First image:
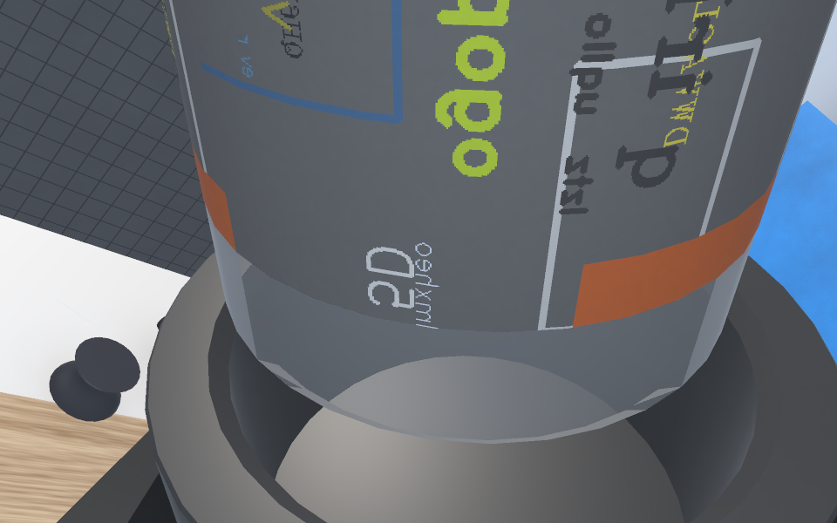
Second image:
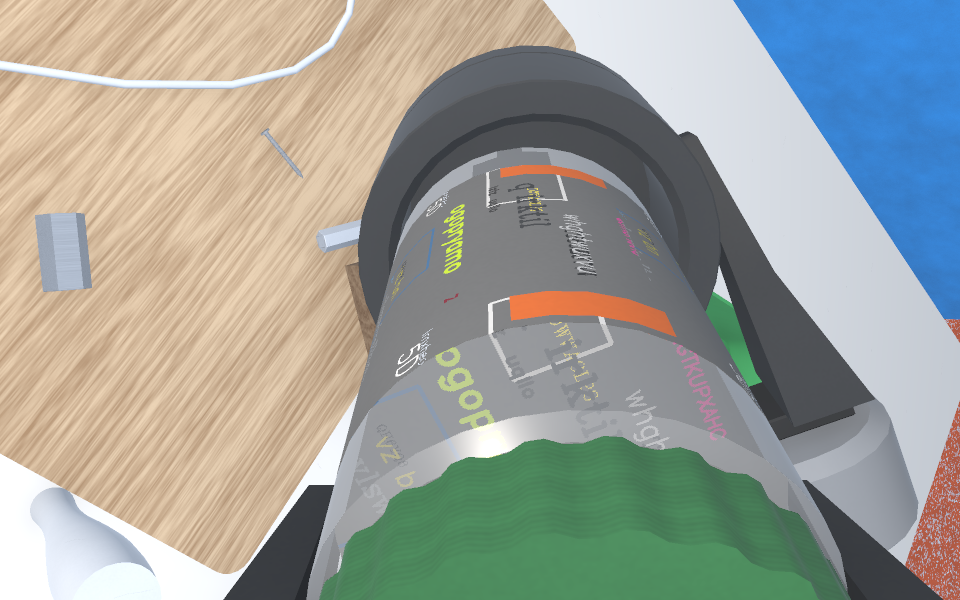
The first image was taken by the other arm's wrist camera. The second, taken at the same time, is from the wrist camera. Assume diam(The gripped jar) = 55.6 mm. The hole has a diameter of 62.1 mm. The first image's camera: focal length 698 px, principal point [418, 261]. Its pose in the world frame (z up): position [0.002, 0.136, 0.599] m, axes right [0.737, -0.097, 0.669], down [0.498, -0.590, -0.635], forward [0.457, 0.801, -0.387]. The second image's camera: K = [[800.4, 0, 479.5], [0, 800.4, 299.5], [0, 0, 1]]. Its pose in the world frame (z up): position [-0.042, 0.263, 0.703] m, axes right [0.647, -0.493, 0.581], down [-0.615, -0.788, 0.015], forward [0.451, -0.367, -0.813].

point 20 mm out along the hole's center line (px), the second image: [545, 303]
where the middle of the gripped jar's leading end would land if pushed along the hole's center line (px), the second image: [525, 261]
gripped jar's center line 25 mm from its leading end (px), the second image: [534, 329]
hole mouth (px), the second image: [538, 264]
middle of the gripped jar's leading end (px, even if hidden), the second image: [527, 275]
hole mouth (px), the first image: [487, 321]
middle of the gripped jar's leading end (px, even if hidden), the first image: [470, 264]
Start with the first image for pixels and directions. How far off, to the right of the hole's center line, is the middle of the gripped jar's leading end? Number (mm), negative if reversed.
-2.5
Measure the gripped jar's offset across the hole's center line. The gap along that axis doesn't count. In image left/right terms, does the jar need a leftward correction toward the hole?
No
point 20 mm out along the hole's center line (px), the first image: [498, 177]
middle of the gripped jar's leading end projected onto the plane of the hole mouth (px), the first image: [467, 312]
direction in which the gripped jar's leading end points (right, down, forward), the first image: [0.00, 0.81, 0.59]
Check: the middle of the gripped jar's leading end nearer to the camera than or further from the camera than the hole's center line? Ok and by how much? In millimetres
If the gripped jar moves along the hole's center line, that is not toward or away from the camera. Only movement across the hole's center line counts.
further, 1.5 mm
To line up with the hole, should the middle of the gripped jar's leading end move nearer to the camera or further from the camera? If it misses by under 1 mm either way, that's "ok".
nearer
